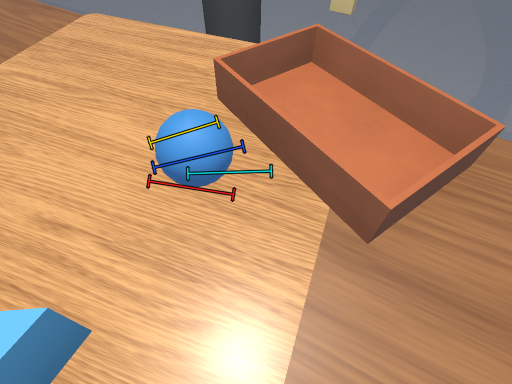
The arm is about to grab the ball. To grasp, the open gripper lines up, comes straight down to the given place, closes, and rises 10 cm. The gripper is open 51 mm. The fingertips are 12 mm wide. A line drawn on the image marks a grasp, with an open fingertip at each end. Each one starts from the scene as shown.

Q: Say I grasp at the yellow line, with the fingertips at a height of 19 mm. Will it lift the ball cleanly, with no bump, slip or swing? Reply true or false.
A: false

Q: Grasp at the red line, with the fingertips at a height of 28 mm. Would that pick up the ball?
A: No
